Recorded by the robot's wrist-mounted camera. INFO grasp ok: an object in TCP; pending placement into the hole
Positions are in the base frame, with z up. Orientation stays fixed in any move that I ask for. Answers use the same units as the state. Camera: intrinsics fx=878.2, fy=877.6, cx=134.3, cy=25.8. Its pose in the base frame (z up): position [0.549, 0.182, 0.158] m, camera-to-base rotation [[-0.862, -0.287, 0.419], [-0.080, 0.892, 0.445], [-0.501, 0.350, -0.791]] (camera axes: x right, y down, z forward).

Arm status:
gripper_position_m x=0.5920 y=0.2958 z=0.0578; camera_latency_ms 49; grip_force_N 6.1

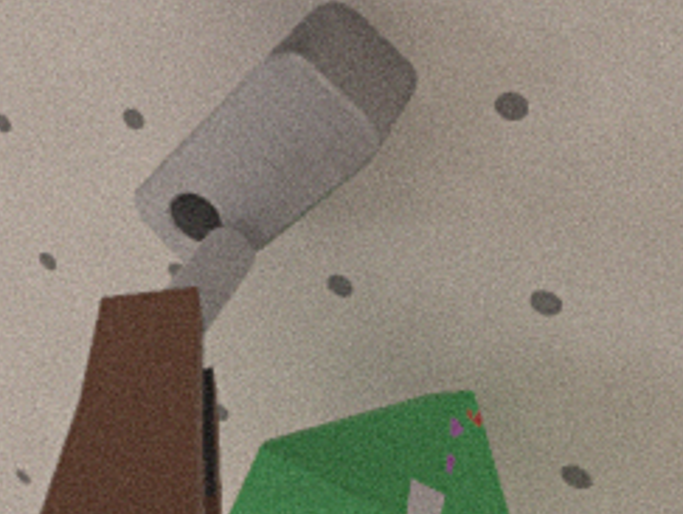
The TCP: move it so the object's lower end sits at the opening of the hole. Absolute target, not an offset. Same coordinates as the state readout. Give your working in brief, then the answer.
Now at x=0.5920 y=0.2958 z=0.0578
Move by x=0.0085 y=-0.0033 z=-0.0003
x: 0.5920 + 0.0085 = 0.6005
y: 0.2958 - 0.0033 = 0.2925
z: 0.0578 - 0.0003 = 0.0575
Answer: x=0.6005 y=0.2925 z=0.0575
